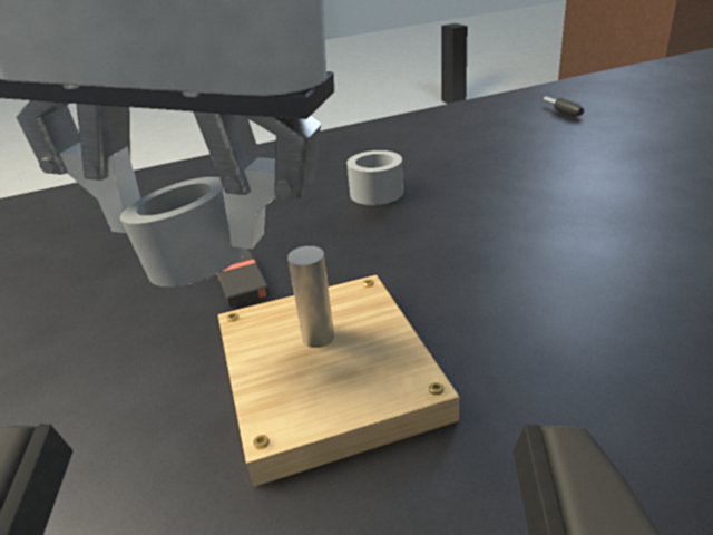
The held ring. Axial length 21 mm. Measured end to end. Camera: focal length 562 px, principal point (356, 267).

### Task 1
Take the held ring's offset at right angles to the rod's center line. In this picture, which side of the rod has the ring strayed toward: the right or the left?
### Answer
It has strayed toward the left.

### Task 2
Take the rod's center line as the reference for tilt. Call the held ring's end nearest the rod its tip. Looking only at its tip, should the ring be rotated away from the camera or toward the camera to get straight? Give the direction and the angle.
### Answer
Away from the camera, 5.6°

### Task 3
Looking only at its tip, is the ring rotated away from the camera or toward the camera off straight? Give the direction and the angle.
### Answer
Toward the camera, 5.6°

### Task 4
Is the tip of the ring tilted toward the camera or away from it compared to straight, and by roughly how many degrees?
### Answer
Toward the camera, 5.6°

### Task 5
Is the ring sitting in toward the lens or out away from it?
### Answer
in

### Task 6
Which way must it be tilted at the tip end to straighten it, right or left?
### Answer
left
